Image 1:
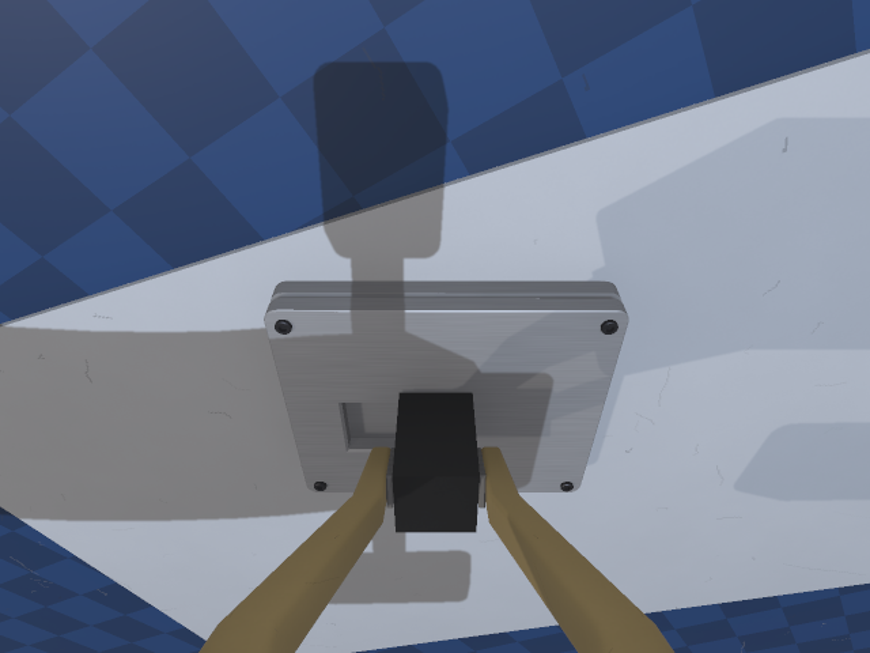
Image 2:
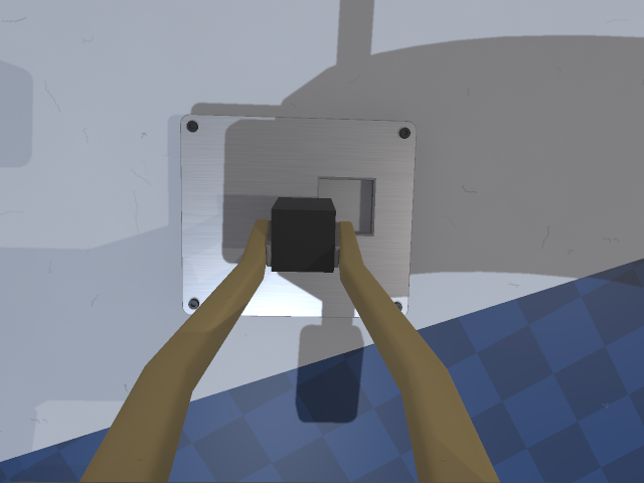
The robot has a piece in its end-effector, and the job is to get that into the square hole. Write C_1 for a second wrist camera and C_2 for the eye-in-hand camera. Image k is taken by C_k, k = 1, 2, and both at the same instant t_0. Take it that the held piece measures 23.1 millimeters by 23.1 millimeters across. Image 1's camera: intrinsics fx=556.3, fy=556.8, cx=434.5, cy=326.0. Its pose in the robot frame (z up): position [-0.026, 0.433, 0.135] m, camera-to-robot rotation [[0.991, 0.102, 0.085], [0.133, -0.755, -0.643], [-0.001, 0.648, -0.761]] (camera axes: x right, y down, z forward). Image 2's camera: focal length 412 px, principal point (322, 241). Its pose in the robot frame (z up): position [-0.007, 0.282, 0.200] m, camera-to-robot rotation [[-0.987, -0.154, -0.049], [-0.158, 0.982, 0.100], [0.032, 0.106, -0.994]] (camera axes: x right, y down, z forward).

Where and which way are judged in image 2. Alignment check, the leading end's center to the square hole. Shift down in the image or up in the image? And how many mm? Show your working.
Leading end at (304, 223), square hole at (345, 206)
Gap along the axis ≈ 2.6 mm
Pushed straight in, it lands at (304, 223)
Its miss has a component of 16.6 px down in the image
Scale that way ≈ 2.23 px/mm
Offset = 16.6 / 2.23 = 7.4 mm
Answer: Up, 7.4 mm
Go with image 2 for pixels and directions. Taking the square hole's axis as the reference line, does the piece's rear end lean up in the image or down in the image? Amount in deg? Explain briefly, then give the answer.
Leading end at (304, 223)
30 mm back along its center line: (303, 238)
If it were straight, that would be at (303, 228)
The difference has a component of 10.0 px down in the image
At about 2.68 px/mm, that's 10.0 / 2.68 = 3.7 mm
Its rear end leans asin(3.7 / 30) = 7° that way, so its leading end points up in the image
Answer: Down, 7 degrees
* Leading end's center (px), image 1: (435, 419)
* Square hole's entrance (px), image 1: (381, 428)
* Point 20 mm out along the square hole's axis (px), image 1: (376, 479)
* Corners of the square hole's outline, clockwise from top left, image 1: (341, 404), (416, 404), (418, 450), (348, 450)
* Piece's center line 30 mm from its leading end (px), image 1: (435, 492)
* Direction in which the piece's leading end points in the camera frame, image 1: [0.00, -0.55, 0.84]
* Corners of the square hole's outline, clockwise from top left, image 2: (319, 178), (374, 179), (371, 234), (318, 233)
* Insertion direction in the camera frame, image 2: [-0.03, -0.11, 0.99]
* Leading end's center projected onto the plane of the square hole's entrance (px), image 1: (435, 413)
